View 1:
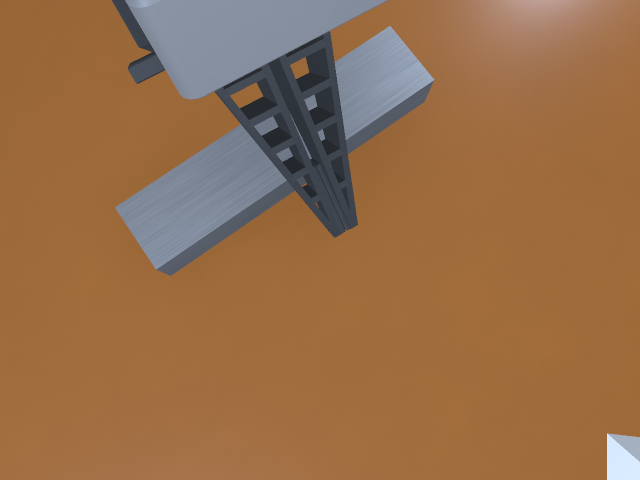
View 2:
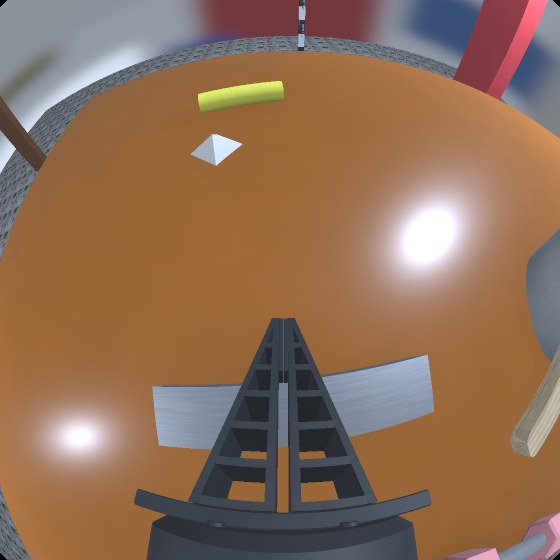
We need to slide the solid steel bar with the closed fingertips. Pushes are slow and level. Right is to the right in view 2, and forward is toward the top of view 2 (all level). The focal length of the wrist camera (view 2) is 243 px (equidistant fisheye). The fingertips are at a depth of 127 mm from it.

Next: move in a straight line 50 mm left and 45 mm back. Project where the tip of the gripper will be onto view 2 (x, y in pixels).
(189, 403)

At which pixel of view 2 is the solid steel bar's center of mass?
(296, 409)

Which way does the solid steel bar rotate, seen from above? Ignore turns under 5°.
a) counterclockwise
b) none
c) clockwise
a

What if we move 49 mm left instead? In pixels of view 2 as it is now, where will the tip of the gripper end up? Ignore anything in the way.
(194, 323)

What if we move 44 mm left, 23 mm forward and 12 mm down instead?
(212, 290)
